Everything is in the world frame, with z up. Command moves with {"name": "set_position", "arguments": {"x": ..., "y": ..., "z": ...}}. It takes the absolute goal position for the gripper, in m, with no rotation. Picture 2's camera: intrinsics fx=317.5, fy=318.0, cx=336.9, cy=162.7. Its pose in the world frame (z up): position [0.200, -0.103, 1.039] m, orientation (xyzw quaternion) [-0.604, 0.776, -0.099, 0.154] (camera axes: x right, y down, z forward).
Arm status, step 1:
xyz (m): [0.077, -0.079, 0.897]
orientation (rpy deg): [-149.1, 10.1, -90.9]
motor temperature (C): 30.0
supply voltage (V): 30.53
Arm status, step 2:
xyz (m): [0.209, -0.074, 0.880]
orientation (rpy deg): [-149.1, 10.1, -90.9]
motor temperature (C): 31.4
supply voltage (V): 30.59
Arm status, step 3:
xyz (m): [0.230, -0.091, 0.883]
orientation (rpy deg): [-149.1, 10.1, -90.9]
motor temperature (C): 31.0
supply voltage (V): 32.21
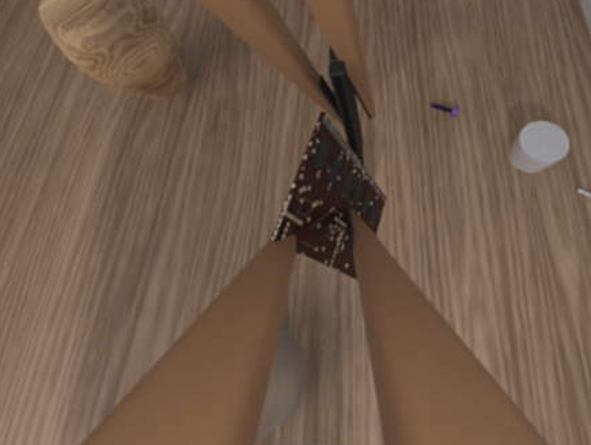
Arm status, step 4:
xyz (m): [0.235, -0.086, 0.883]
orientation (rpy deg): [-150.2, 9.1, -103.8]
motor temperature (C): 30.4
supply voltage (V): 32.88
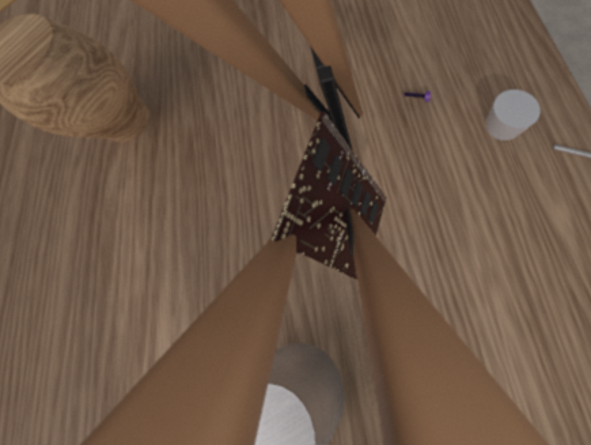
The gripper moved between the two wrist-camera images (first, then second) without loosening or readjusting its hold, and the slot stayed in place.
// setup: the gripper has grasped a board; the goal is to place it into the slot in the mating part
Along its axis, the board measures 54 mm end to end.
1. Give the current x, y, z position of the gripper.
[0.235, -0.086, 0.883]
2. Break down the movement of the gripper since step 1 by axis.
[0.158, -0.007, -0.014]
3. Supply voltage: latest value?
32.88 V
